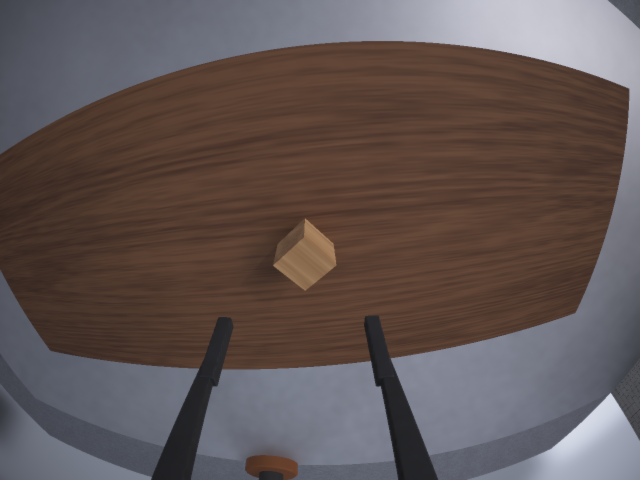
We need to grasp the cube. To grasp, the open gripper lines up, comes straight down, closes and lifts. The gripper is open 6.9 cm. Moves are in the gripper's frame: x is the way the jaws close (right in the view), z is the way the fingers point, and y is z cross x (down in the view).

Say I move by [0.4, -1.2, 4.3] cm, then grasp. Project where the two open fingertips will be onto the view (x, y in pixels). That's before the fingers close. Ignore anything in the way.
[249, 260] and [361, 258]

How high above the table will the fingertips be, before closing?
2.0 cm

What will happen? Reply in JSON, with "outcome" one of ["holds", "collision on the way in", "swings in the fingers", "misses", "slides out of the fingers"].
{"outcome": "holds"}

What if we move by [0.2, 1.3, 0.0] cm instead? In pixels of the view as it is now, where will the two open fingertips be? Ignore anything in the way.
[240, 339] and [365, 337]

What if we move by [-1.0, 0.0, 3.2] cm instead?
[228, 286] and [340, 284]

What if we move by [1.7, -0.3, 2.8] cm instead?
[268, 286] and [385, 283]

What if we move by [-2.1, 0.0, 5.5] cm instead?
[221, 266] and [321, 265]

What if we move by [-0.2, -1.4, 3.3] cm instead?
[237, 265] and [354, 263]

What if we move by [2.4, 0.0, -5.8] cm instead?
[266, 423] and [441, 410]

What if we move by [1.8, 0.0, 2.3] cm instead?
[270, 295] and [388, 292]

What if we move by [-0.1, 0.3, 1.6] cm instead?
[238, 306] and [358, 305]
